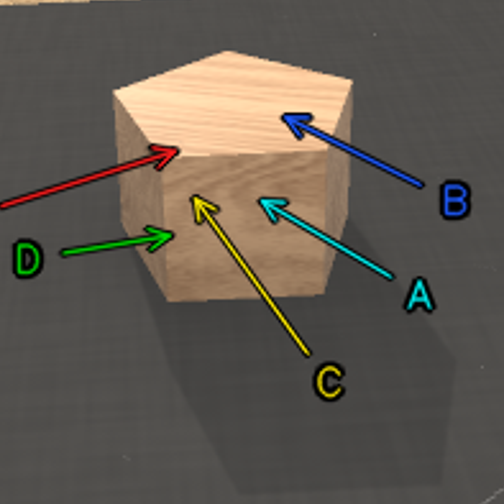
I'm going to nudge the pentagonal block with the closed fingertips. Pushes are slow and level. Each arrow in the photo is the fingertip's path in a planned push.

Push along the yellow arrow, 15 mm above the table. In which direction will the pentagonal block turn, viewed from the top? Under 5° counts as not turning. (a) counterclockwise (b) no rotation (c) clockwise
c
